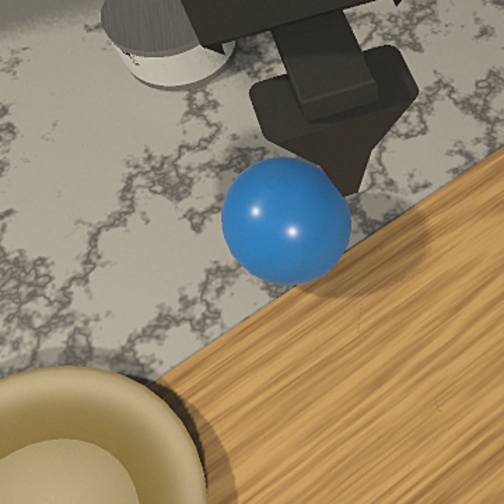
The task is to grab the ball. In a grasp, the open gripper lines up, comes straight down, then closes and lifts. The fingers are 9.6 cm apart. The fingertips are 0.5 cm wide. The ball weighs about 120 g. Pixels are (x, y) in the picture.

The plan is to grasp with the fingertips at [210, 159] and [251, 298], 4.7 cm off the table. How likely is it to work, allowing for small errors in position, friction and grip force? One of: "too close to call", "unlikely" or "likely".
unlikely
